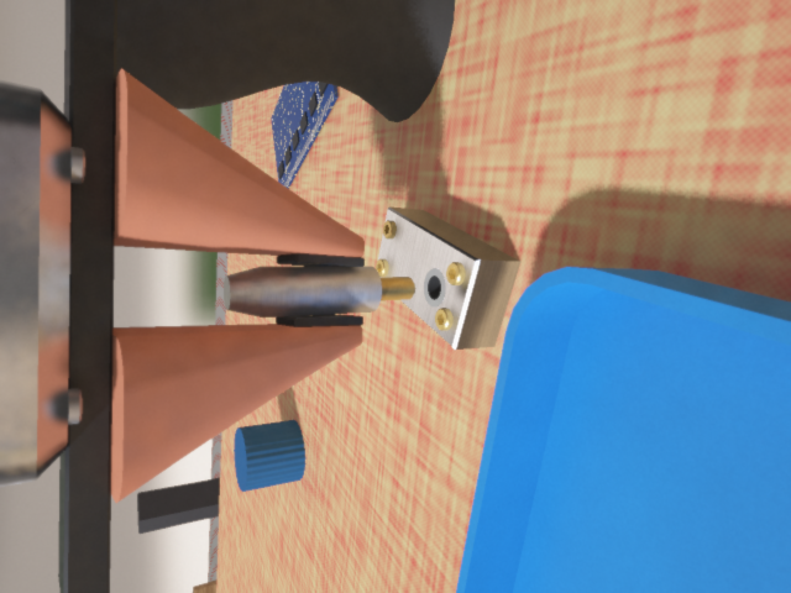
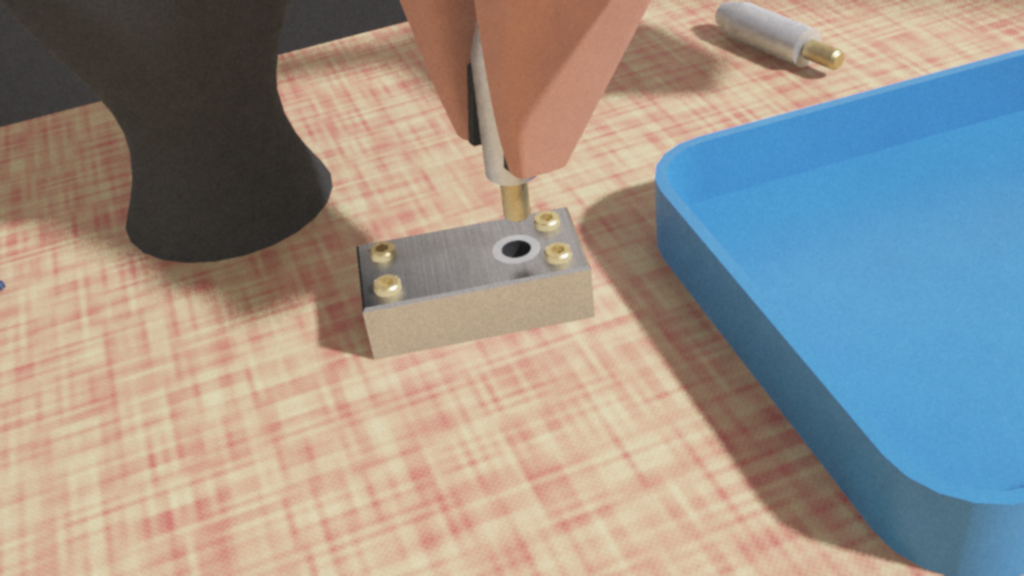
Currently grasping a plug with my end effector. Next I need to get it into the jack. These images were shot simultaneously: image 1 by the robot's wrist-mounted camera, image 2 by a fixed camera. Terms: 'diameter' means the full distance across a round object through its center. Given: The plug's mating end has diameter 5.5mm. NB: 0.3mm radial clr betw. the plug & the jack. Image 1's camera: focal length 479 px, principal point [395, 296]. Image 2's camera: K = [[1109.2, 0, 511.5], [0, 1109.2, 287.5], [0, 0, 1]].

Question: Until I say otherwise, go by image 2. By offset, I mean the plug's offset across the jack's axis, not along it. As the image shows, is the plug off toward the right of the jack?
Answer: Yes
